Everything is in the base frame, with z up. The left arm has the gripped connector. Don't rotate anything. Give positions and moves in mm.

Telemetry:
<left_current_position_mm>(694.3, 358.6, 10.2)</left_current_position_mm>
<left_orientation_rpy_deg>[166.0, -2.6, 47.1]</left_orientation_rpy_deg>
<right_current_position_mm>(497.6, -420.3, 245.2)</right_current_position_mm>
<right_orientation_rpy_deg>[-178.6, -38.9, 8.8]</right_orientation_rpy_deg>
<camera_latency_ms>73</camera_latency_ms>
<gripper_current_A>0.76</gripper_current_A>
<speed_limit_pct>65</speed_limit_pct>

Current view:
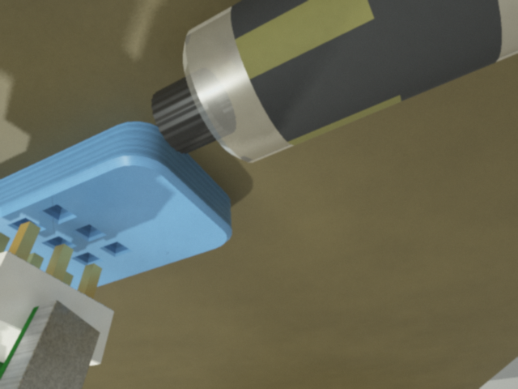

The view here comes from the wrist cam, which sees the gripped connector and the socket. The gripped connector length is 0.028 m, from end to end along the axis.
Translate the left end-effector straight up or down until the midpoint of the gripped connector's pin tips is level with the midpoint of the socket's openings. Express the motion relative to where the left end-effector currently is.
(0.0, 0.0, -5.8)
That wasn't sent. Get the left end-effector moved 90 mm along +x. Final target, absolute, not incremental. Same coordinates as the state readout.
(784.3, 358.6, 10.2)
